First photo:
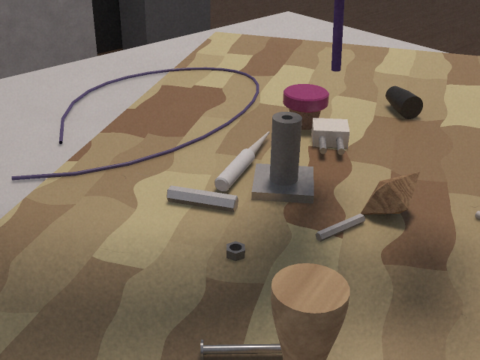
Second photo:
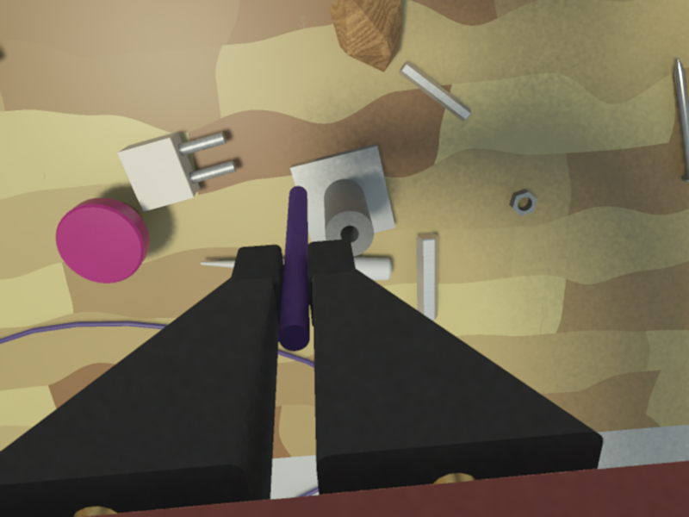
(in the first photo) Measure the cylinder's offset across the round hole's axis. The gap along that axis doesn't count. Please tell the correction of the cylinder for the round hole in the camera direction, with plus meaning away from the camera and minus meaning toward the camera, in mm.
-11.5 mm
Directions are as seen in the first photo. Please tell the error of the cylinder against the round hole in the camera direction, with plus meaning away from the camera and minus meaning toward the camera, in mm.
+11.5 mm
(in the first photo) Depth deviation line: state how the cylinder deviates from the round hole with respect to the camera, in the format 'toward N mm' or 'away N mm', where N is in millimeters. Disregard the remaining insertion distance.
away 11.5 mm
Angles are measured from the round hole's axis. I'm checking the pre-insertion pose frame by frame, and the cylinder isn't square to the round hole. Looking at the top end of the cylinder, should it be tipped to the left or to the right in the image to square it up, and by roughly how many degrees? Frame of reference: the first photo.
To the right, about 3°
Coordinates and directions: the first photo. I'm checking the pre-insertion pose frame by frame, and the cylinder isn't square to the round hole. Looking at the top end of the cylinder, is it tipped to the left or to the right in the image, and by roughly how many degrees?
To the left, about 3°
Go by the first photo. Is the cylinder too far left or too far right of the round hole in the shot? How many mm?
Right, 26.1 mm
